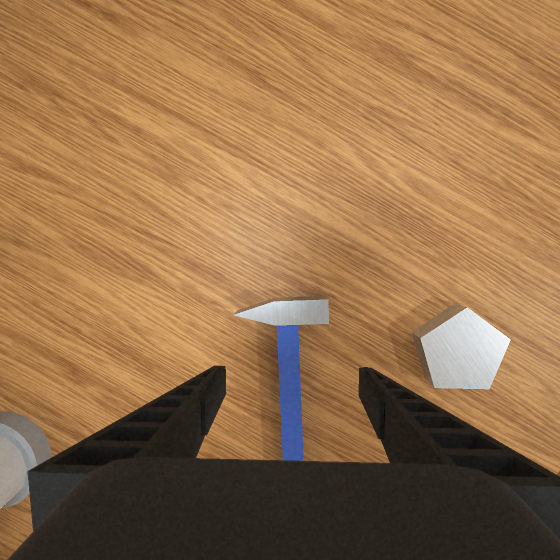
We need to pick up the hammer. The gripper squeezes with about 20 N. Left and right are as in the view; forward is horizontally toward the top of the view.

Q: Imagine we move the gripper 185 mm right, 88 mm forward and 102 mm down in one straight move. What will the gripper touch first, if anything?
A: Nothing

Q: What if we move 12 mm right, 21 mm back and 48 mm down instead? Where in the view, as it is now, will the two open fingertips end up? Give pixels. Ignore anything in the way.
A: (260, 379) and (360, 381)

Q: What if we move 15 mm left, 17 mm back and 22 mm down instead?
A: (210, 391) and (323, 393)
